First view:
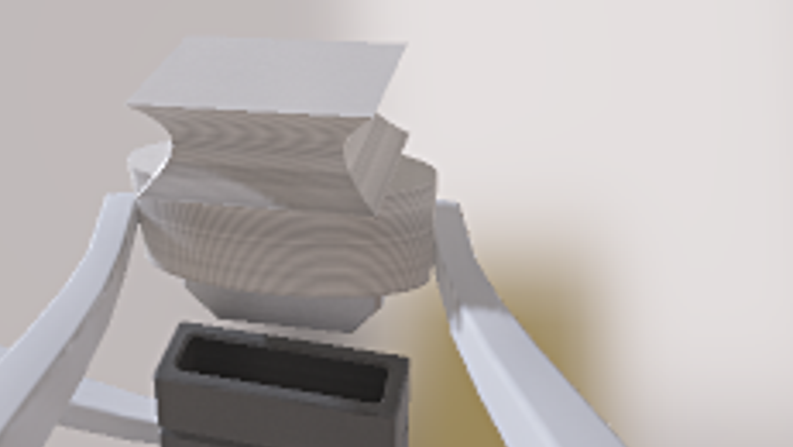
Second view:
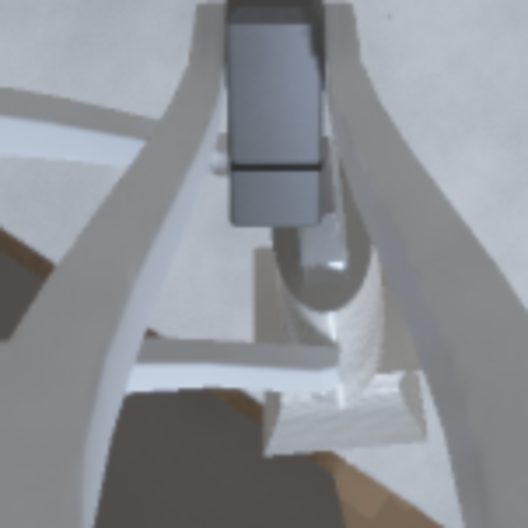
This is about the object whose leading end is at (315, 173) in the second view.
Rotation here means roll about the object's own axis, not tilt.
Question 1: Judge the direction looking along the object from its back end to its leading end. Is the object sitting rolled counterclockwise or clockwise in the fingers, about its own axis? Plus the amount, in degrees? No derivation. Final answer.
Clockwise, 14.5°

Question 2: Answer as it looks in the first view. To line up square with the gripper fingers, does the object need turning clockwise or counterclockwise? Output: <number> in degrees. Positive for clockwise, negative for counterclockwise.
-14.5

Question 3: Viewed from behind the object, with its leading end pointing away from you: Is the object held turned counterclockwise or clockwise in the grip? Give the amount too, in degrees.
Clockwise, 14.5°
